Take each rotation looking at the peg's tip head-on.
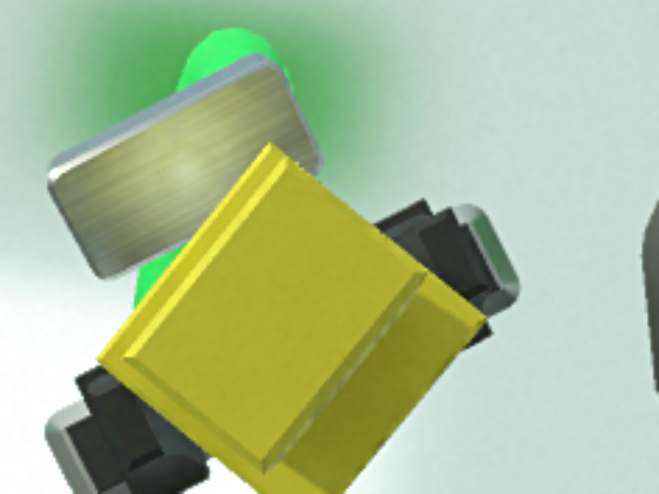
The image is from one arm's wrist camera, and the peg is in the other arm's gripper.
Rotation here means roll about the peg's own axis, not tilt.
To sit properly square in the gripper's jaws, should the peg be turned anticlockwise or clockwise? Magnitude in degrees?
24 degrees clockwise
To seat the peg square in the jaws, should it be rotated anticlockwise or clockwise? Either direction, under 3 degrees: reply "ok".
clockwise
